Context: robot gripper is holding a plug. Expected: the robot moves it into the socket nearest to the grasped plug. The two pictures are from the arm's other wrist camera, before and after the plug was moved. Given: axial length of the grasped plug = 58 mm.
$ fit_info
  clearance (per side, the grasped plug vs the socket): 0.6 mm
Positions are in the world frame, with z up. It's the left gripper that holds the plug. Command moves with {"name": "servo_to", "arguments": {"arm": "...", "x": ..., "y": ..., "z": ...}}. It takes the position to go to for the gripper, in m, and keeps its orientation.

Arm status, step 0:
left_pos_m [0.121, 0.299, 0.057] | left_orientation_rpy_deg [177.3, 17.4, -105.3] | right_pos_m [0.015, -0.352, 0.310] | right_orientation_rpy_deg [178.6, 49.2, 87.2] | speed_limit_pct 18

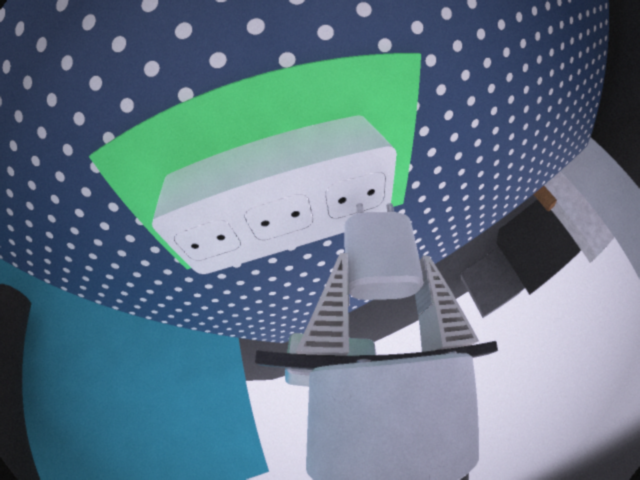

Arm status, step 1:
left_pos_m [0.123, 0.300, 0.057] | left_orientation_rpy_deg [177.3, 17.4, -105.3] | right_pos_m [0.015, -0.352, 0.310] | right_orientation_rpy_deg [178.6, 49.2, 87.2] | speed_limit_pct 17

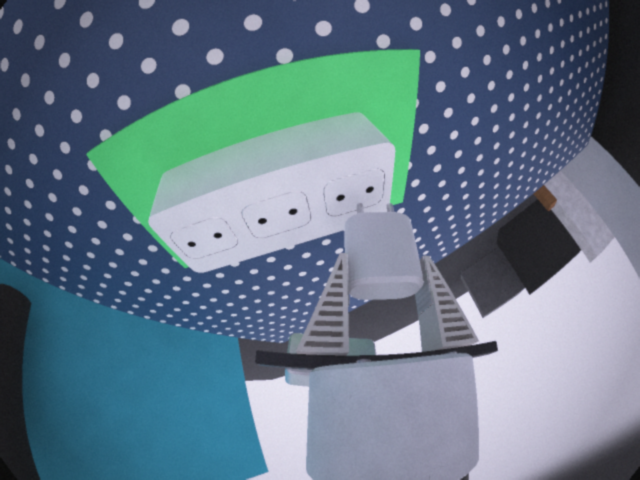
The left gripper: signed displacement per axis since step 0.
[0.002, 0.001, 0.000]
